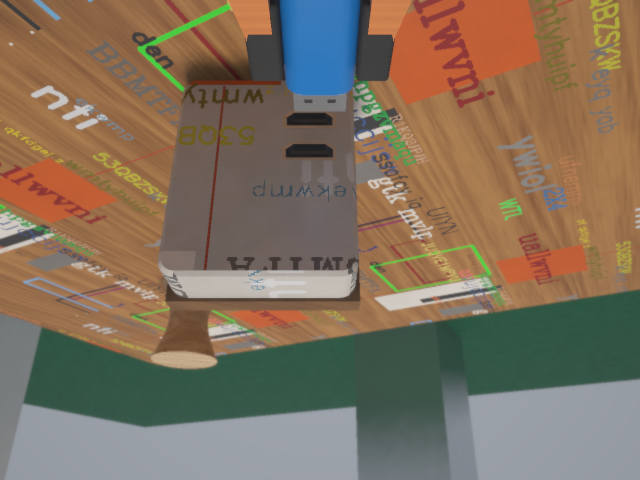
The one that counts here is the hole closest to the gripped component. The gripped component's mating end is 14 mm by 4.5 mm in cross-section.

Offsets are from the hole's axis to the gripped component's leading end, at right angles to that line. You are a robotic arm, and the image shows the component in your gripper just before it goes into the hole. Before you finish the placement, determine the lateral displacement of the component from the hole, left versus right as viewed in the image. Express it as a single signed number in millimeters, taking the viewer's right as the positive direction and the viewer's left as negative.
+3 mm
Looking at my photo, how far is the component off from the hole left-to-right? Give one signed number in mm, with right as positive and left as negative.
+3 mm
